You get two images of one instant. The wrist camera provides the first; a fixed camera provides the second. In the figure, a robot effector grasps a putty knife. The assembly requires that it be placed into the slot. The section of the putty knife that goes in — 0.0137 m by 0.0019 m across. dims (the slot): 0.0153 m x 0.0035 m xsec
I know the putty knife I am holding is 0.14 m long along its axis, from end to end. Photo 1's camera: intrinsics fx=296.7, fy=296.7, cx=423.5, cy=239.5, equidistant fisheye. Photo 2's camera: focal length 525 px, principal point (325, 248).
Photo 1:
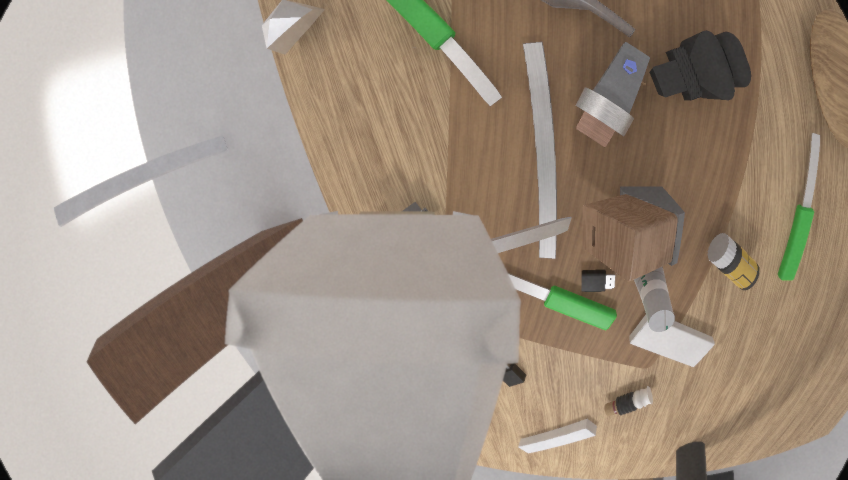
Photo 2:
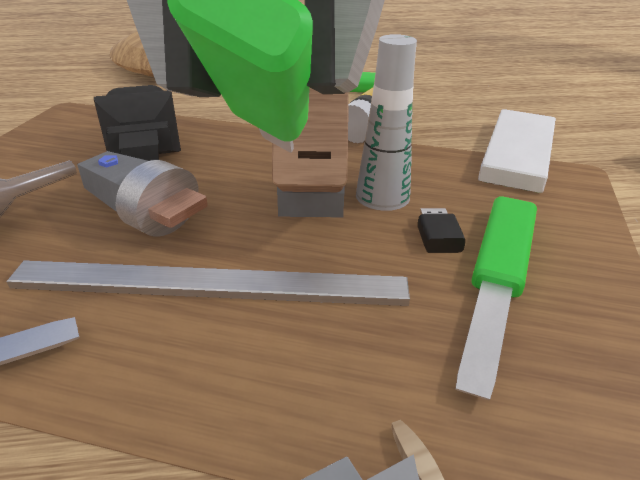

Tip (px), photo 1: (569, 223)
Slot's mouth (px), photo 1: (593, 236)
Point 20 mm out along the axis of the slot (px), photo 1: (570, 243)
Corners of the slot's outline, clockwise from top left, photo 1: (592, 225), (595, 227), (594, 247), (591, 245)
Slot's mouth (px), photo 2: (314, 155)
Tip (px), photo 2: (278, 145)
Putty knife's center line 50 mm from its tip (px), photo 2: (272, 121)
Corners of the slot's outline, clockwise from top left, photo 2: (298, 150), (330, 151), (330, 159), (297, 158)
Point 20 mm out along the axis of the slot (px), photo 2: (314, 148)
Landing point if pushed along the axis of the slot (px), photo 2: (282, 152)
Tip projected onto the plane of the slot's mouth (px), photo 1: (594, 216)
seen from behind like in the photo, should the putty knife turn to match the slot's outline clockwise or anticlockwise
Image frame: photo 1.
anticlockwise
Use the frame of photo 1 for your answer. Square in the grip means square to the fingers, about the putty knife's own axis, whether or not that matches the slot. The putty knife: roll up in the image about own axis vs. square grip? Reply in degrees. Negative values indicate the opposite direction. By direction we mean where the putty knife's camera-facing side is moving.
-27
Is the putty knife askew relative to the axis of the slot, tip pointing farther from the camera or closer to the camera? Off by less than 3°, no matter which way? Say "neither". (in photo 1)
neither
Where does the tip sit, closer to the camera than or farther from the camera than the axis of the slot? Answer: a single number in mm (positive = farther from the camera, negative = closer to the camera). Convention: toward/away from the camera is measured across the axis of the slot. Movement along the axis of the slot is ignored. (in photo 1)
-8
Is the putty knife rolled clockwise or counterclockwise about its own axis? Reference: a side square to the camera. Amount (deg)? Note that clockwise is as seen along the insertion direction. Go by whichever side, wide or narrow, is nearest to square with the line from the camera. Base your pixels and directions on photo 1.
Counterclockwise, 35°
